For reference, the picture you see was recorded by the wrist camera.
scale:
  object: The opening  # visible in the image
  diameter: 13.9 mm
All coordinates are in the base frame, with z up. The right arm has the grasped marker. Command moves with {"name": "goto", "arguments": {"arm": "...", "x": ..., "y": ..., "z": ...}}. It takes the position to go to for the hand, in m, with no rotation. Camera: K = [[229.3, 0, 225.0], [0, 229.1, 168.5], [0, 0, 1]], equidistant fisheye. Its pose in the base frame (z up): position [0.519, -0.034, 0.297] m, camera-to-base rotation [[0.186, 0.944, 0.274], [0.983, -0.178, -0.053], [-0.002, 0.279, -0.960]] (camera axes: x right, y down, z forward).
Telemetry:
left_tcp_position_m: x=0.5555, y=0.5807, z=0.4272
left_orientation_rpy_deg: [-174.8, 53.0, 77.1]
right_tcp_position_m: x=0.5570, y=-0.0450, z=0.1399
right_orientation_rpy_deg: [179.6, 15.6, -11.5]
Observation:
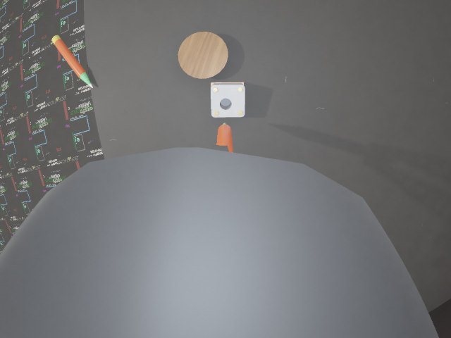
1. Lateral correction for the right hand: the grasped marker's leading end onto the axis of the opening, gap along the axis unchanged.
{"name": "goto", "arguments": {"arm": "right", "x": 0.5405, "y": -0.0407, "z": 0.1433}}
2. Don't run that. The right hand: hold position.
{"name": "goto", "arguments": {"arm": "right", "x": 0.5570, "y": -0.0450, "z": 0.1399}}
